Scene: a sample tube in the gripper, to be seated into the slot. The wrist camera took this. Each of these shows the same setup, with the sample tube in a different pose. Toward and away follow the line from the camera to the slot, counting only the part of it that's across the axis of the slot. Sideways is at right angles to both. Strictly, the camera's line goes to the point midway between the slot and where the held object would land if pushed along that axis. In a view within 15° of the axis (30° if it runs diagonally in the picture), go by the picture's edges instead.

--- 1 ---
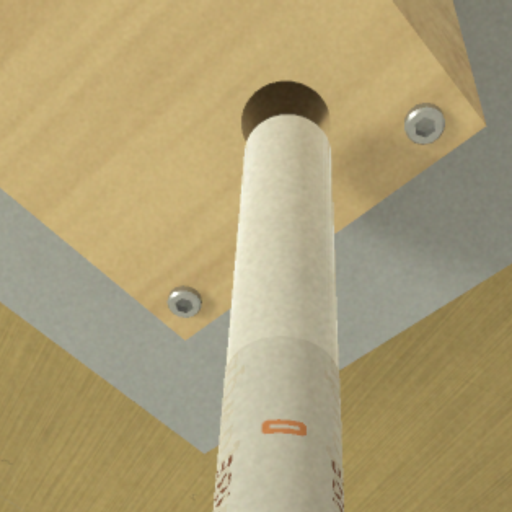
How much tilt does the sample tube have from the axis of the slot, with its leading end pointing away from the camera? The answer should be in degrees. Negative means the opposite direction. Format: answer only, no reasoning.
0
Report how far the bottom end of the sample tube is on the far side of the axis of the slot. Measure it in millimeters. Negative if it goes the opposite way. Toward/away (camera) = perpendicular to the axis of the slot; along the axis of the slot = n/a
-0.2
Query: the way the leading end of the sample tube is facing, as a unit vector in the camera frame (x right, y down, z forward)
[0.02, -0.74, 0.67]

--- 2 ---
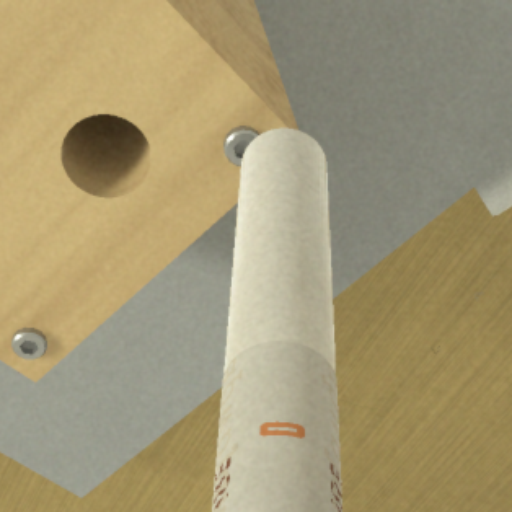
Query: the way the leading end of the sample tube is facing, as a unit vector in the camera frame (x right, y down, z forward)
[0.02, -0.72, 0.69]

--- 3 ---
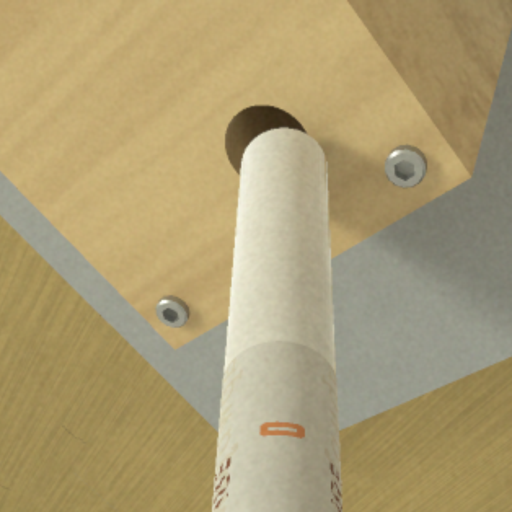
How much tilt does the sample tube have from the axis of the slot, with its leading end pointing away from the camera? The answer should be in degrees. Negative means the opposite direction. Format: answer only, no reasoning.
7
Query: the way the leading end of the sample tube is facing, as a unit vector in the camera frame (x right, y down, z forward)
[0.02, -0.72, 0.69]

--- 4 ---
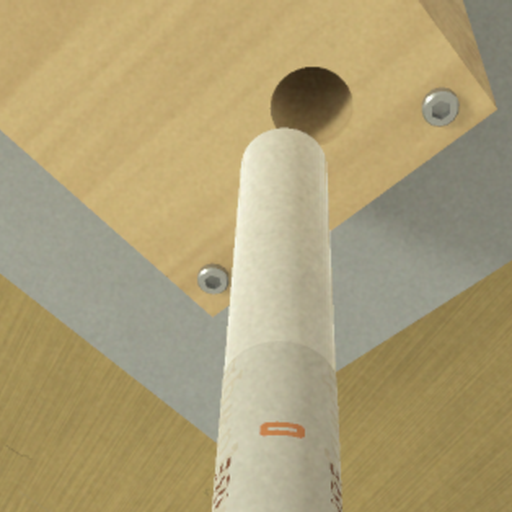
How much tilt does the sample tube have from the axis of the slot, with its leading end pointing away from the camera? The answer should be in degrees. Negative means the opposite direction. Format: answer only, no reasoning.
0
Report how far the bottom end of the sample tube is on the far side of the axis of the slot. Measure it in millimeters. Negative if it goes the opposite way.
-1.3
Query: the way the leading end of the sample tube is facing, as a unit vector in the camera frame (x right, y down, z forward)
[0.02, -0.72, 0.69]

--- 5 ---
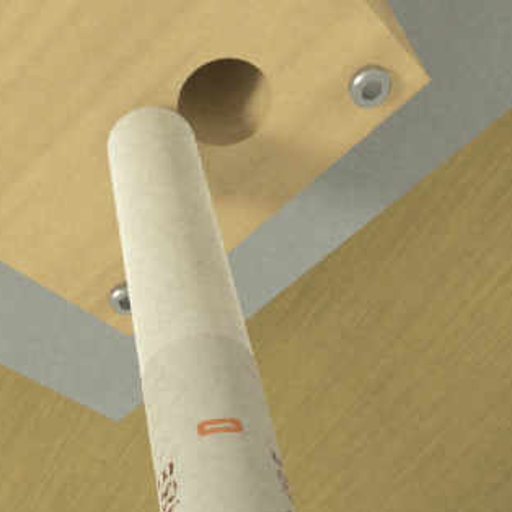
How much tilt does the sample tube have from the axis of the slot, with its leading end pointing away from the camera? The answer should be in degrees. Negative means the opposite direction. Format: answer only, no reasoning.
5
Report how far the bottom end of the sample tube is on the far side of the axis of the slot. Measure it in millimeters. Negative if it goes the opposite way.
2.1
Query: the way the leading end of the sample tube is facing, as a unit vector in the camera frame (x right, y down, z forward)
[-0.19, -0.74, 0.64]

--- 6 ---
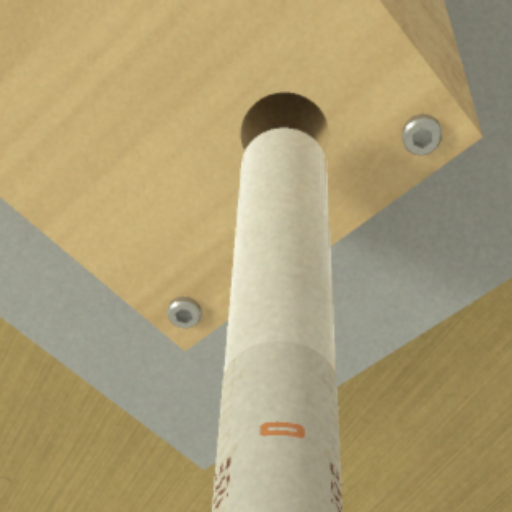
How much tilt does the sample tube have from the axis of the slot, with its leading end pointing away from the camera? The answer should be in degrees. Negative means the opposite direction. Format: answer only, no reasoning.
0
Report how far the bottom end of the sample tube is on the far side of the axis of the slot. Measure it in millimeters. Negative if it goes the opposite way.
0.0
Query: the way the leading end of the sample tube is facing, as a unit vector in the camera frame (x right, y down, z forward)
[0.02, -0.72, 0.69]

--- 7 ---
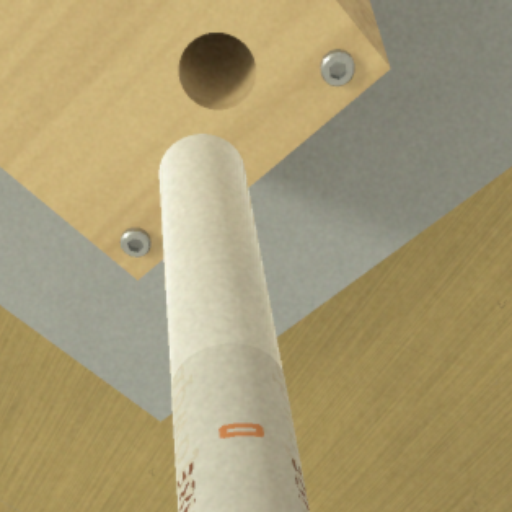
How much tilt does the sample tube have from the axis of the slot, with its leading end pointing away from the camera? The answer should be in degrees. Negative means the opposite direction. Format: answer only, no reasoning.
0
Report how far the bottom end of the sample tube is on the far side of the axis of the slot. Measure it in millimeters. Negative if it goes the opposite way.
-0.7
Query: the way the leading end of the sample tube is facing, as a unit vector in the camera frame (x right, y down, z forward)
[-0.11, -0.71, 0.69]

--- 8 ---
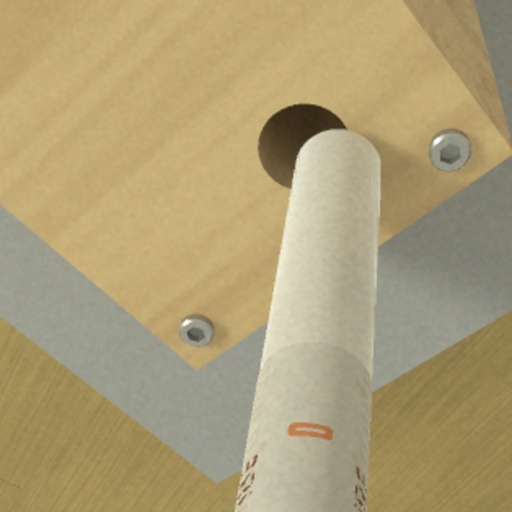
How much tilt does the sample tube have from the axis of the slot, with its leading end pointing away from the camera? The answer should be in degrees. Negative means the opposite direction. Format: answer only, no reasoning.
0
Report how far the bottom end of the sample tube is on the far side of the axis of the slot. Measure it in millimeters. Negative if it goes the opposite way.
2.0
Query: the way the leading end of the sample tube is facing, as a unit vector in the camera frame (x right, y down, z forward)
[0.10, -0.72, 0.69]
